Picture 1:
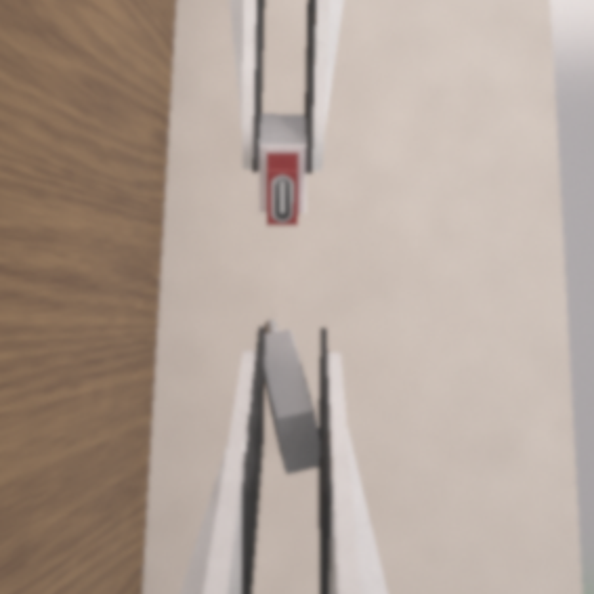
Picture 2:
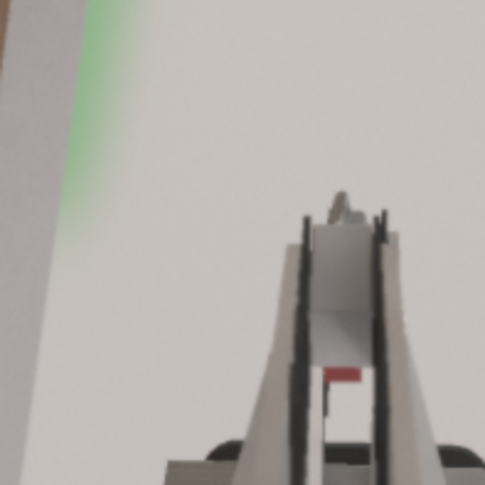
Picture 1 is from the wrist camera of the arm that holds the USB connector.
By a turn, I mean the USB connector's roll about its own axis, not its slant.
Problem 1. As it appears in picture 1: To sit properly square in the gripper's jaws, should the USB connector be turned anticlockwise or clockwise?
Clockwise
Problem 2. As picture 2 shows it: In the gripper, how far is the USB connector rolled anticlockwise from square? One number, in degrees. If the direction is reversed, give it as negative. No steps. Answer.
-9
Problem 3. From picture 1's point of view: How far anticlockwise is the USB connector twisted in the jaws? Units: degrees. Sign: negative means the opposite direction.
9
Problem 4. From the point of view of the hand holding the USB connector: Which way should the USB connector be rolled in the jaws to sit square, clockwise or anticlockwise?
Clockwise
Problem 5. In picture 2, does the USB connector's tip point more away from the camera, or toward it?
Toward
